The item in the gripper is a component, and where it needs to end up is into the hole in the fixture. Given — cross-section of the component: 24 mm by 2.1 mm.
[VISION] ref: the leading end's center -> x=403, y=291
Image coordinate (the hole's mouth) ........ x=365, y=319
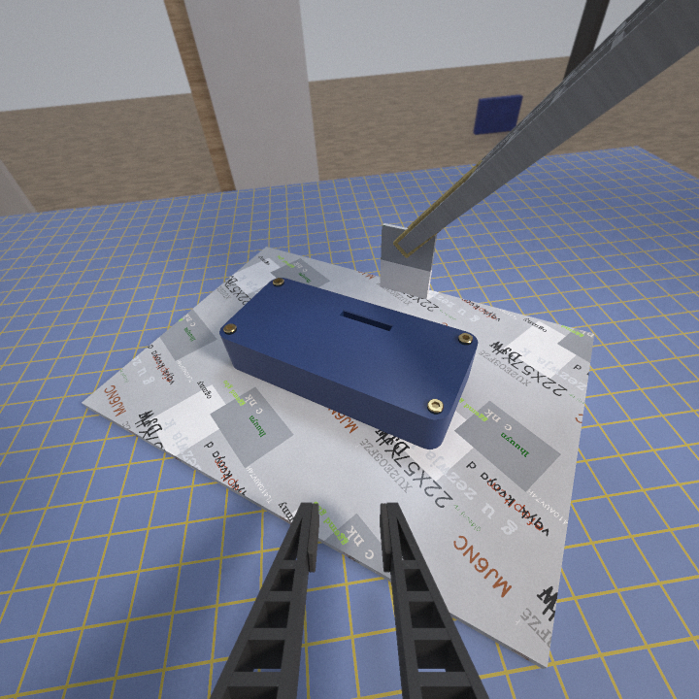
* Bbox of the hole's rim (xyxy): [339, 309, 392, 330]
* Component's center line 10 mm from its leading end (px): x=405, y=274
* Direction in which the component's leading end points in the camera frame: [0.03, 0.72, 0.69]
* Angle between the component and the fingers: 39.7°
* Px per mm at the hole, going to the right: 2.2
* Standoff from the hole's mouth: 3 mm
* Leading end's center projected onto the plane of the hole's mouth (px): x=403, y=297
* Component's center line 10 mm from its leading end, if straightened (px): x=404, y=274
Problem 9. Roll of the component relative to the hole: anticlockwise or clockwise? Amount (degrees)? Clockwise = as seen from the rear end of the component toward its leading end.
0.0°
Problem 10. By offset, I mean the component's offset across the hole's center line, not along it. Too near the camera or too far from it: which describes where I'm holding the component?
Too far from it.
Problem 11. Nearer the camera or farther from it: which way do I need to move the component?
Nearer the camera.
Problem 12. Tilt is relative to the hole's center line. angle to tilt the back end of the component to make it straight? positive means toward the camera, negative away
+3.1°
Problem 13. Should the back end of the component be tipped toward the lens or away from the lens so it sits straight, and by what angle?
Toward the lens, 3.1°
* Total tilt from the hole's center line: 3.3°
